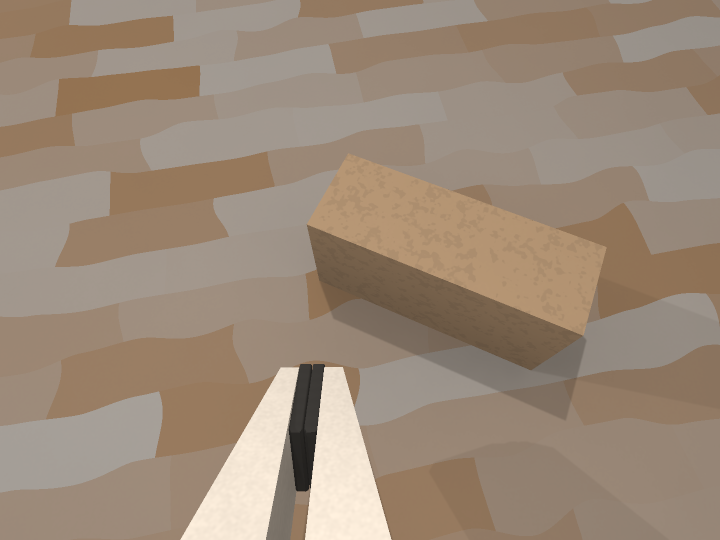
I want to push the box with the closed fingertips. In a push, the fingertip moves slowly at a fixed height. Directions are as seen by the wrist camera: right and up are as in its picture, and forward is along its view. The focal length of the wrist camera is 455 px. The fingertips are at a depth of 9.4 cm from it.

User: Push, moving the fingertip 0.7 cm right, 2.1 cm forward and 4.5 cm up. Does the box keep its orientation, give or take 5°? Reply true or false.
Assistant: false

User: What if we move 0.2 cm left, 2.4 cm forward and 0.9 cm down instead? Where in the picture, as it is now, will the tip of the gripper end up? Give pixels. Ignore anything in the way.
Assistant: [316, 404]

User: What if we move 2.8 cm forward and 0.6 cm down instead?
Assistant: [325, 387]

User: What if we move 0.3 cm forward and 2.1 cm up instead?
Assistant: [316, 291]

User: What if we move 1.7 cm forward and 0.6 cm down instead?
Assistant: [321, 399]
